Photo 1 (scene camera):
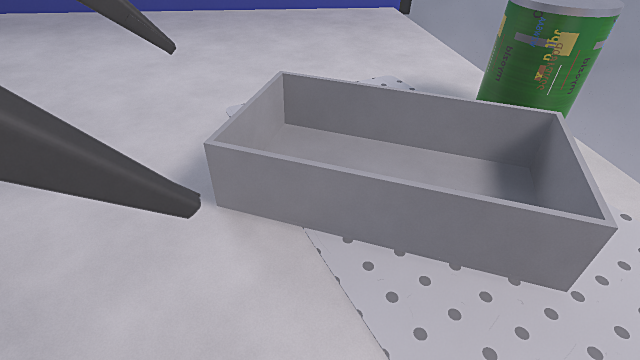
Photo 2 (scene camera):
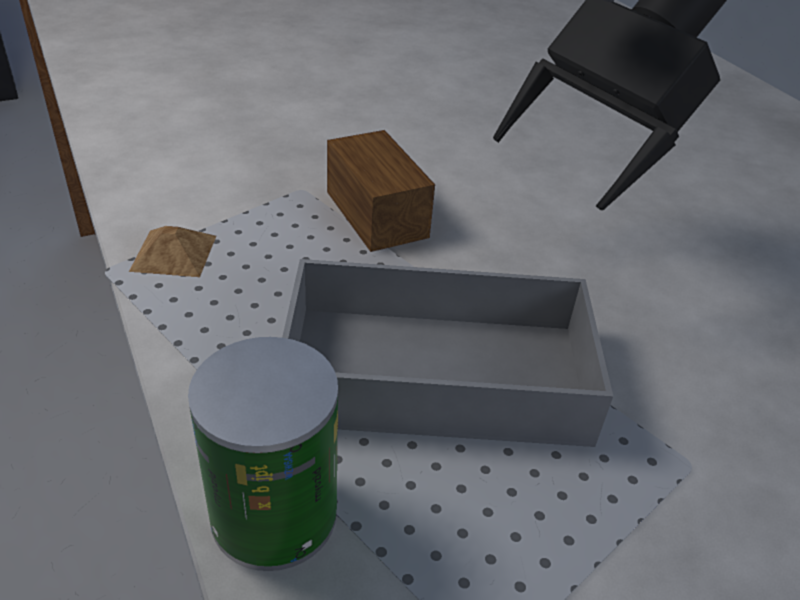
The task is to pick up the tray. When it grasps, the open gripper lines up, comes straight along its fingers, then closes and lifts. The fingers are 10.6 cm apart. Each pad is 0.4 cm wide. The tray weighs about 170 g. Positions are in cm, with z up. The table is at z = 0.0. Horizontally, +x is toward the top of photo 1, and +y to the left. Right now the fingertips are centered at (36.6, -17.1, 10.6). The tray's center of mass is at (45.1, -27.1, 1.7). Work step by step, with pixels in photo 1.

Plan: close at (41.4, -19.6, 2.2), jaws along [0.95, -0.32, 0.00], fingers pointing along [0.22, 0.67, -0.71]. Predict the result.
Open fingertips: (234, 262) and (308, 149)
Their height above the table: 2.2 cm
Way in: clear.
The fingers overlap it by 4.2 cm from their tips.
Width at the pads: 0.4 cm
Once gripped, the pads press on it head-on.
Weight: about 170 g
Center of mass: (391, 167)
The pads can hold that.
Answer: It's held firmly, and lifts cleanly.
